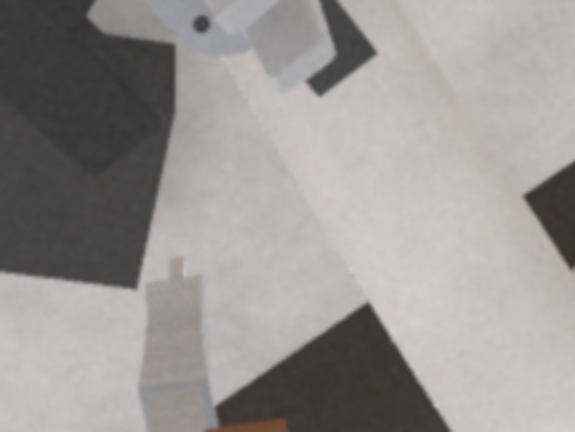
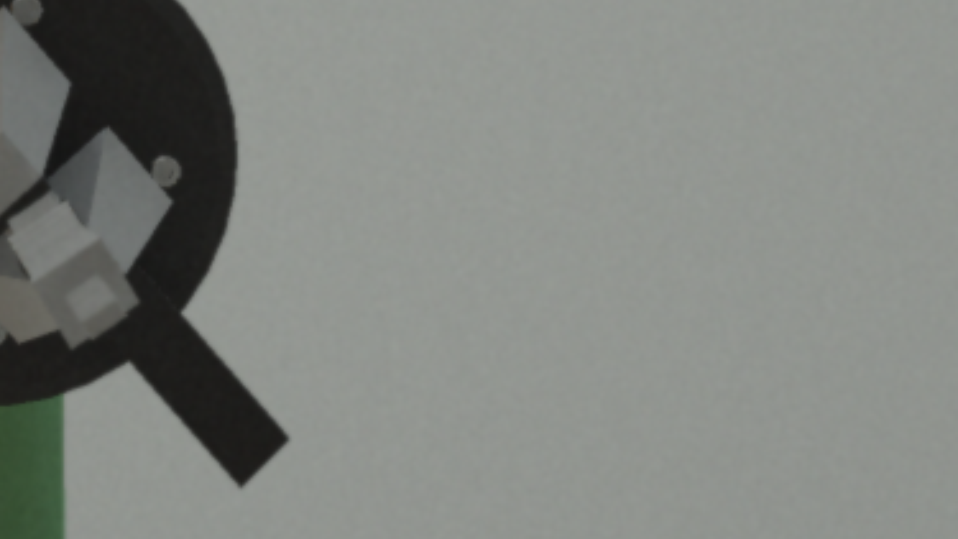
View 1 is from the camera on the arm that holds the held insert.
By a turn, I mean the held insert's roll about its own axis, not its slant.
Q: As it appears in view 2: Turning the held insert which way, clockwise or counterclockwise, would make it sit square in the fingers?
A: Counterclockwise
